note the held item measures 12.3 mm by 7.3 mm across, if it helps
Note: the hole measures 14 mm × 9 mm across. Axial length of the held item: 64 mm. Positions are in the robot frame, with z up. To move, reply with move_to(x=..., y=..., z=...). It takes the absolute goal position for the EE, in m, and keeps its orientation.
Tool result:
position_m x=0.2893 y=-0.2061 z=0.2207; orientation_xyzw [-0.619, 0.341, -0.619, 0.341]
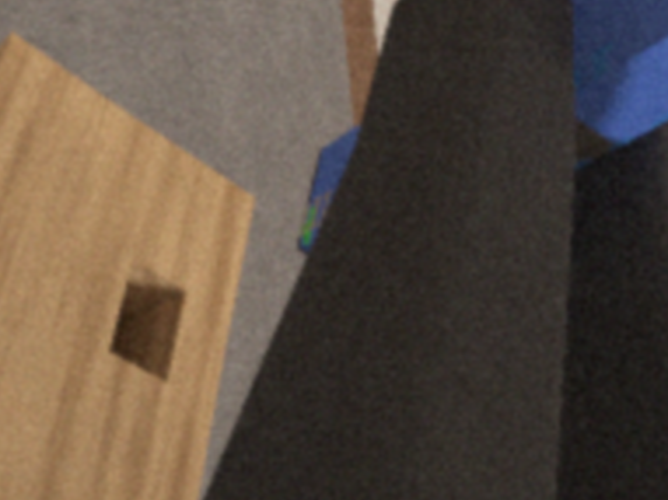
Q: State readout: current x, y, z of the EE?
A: x=0.2893 y=-0.2061 z=0.2207
